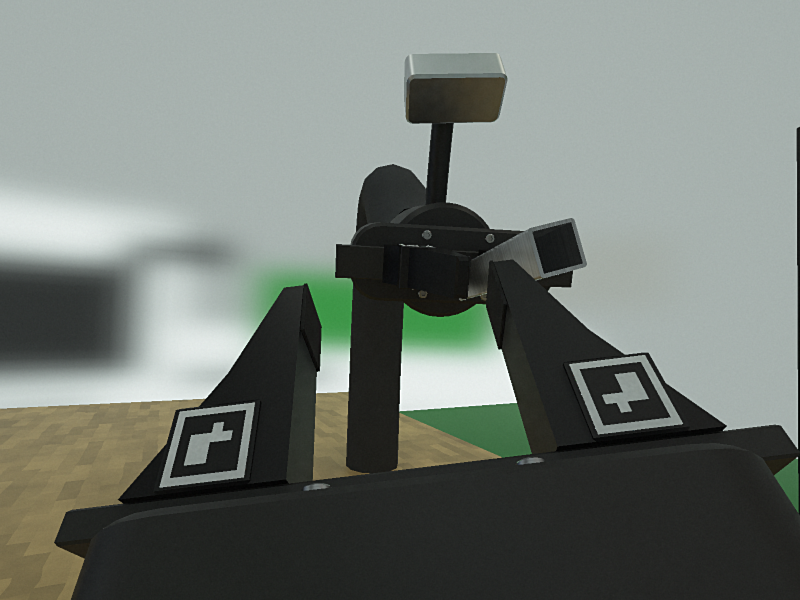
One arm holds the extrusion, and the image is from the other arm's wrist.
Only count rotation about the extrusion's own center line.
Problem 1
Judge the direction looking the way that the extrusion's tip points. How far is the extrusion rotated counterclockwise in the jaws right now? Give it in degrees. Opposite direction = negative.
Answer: -17
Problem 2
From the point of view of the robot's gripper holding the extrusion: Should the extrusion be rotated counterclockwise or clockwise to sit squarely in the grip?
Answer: counterclockwise
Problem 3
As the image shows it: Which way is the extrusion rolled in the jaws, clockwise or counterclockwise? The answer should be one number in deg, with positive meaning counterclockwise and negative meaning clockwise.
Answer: 17
